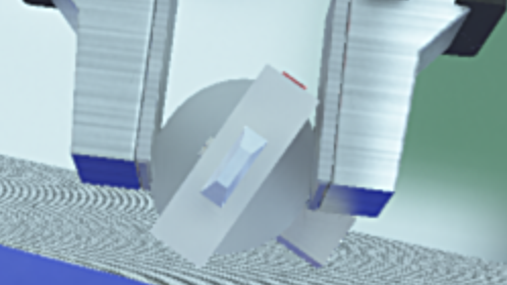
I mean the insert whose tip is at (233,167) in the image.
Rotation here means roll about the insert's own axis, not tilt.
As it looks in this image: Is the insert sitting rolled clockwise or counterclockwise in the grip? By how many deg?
clockwise, 28°
